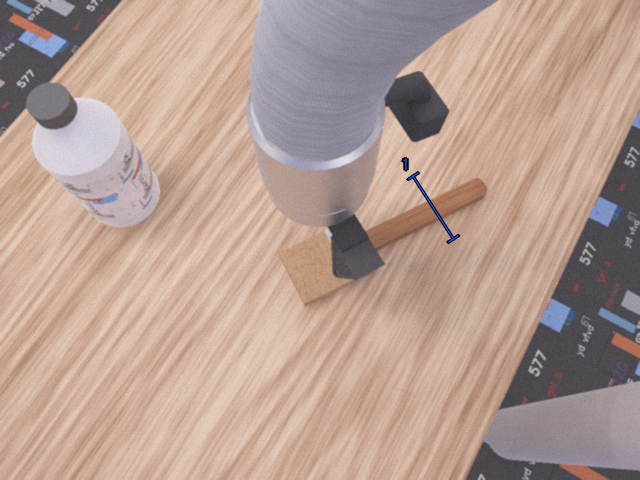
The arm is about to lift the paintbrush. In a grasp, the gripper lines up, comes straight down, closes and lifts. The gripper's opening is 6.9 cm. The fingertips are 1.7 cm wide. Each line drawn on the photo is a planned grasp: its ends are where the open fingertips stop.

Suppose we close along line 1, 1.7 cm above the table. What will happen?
The fingers miss it, and close on air.

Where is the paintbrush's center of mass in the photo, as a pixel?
[367, 242]
